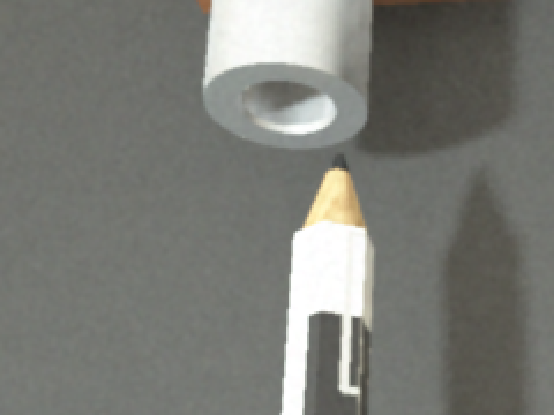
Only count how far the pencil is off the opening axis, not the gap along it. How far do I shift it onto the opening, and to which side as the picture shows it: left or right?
6.3 mm to the left

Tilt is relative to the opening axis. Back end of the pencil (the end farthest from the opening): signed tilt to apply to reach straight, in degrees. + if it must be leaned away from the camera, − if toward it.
2°
